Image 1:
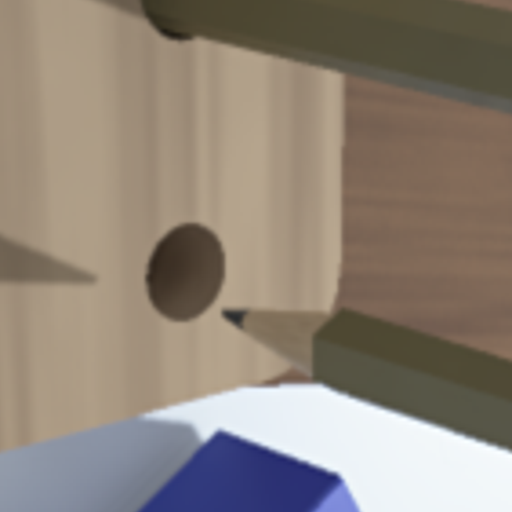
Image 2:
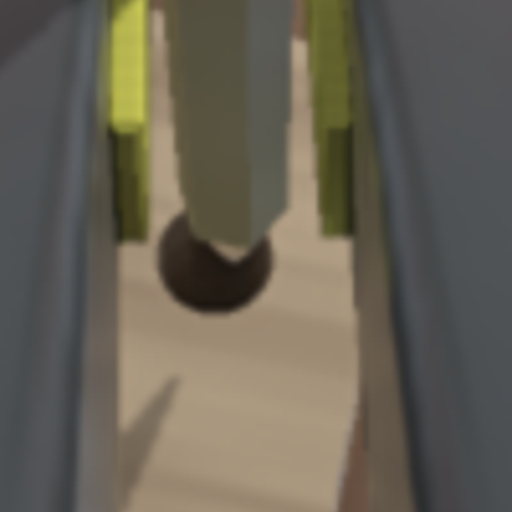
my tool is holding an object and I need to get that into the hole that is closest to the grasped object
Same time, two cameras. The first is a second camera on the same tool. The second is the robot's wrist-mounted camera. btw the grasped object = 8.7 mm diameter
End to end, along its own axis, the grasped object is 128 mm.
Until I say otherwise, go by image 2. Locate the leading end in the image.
(235, 257)

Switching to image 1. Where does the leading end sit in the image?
(224, 313)

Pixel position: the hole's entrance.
(186, 272)

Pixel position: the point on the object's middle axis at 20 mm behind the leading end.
(372, 361)

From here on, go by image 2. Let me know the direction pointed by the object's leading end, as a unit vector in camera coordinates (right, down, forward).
[0.05, 0.43, 0.90]

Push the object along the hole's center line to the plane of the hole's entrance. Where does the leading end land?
(235, 281)

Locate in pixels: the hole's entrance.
(214, 257)

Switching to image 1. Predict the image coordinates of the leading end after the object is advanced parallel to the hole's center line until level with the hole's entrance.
(173, 296)

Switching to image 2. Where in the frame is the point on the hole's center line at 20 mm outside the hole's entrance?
(212, 184)

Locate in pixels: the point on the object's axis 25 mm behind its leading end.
(231, 161)

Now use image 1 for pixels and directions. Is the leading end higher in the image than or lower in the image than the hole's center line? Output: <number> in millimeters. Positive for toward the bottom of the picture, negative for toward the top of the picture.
+2.6

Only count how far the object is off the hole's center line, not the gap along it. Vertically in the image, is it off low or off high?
Low

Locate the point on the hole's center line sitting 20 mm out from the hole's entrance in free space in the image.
(330, 319)

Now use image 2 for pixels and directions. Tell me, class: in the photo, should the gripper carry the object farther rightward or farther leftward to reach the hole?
It should carry it farther leftward.

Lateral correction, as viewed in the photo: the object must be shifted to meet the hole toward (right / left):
Left

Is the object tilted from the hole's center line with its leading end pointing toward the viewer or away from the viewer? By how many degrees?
0°

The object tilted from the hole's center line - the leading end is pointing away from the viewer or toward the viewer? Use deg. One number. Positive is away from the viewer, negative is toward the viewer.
0
